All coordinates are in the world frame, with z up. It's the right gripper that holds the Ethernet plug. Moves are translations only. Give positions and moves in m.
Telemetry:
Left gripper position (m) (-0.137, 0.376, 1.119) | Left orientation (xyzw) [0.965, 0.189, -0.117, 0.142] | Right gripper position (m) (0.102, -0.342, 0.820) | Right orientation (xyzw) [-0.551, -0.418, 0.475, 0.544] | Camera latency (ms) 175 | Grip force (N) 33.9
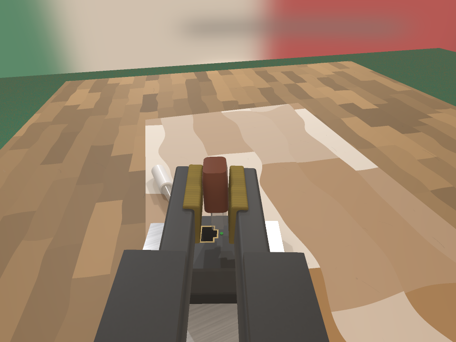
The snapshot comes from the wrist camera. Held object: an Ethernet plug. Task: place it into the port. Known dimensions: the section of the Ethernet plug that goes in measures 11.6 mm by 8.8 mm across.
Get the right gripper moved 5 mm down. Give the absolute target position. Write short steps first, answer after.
Now at (0.102, -0.342, 0.820)
Move by (0.000, 0.000, -0.005)
x: 0.102 + 0.000 = 0.102
y: -0.342 + 0.000 = -0.342
z: 0.820 - 0.005 = 0.815
So: (0.102, -0.342, 0.815)
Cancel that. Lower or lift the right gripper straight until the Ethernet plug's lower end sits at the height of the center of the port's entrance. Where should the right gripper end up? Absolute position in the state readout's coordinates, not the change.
(0.102, -0.342, 0.811)
